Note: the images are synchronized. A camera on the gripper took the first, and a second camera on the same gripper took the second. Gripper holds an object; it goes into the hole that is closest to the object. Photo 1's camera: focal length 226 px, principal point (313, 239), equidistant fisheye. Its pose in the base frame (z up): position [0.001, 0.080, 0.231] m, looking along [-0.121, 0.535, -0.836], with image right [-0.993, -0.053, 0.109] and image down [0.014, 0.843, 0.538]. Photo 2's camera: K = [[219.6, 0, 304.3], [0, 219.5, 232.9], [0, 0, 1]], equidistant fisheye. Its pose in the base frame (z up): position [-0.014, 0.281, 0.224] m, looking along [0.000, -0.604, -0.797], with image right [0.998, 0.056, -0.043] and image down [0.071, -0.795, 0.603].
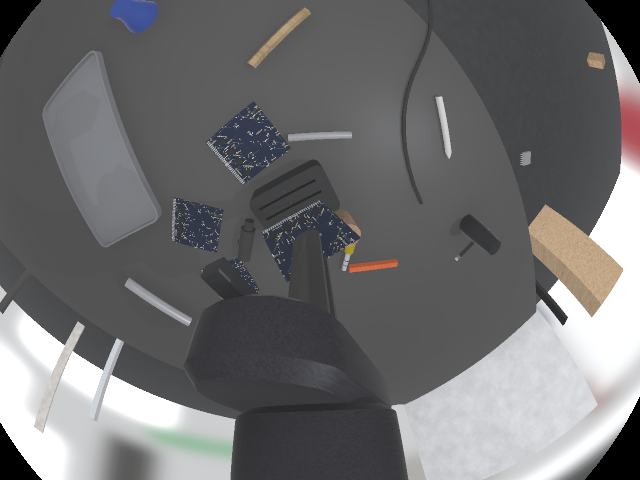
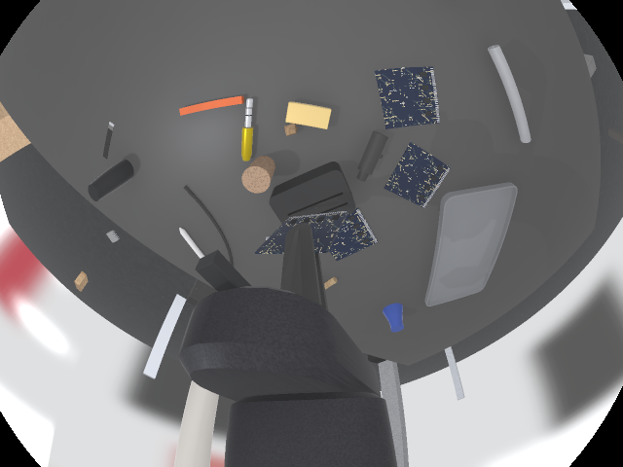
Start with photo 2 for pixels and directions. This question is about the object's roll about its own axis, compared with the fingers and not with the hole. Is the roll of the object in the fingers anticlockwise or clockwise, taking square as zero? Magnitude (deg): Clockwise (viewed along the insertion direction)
6° clockwise
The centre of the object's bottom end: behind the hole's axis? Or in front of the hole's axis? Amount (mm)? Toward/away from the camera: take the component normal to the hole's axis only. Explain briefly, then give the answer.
Photo 2: leading end at (317, 214), hole at (314, 204)
Photo 1: leading end at (291, 216), hole at (292, 205)
Let g be the gap along the axis, d the offset away from photo 2's camera, and s the offset to the right in photo 2
s ≈ 2.4 mm
In photo 2 it looks 9.8 mm out along the axis: 0.49 g + 0.87 d - 0.01 s = 9.8
In photo 1 it looks 9.3 mm out along the axis: 0.41 g - 0.91 d = 9.3
Solving: g = 21.2 mm, d = -0.7 mm
Answer: 0.7 mm in front
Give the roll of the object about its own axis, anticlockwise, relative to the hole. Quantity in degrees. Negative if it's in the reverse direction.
-8
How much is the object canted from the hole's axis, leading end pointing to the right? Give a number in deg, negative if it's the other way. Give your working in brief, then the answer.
Leading end at (317, 214)
10 mm back along its center line: (313, 219)
If it were straight, that would be at (317, 220)
The difference has a component of 3.7 px to the left
At about 1.1 px/mm, that's 3.7 / 1.1 = 3.4 mm
Its tail end leans asin(3.4 / 10) = 20° that way, so its leading end points to the right
Answer: 20
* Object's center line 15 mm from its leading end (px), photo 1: (297, 224)
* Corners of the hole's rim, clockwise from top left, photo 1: (266, 218), (320, 190), (321, 192), (267, 220)
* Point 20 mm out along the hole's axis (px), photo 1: (293, 214)
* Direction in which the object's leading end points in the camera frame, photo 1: [-0.44, -0.55, 0.71]
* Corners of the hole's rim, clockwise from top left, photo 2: (288, 214), (342, 192), (342, 194), (289, 215)
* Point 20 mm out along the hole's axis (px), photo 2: (314, 214)
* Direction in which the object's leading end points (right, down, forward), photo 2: [0.38, -0.50, 0.78]
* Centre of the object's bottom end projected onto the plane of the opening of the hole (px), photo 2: (317, 203)
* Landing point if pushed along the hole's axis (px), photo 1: (290, 206)
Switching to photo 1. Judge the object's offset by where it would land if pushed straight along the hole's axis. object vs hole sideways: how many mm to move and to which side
2.4 mm, right
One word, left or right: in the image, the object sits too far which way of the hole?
left
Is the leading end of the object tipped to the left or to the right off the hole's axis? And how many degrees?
20° left
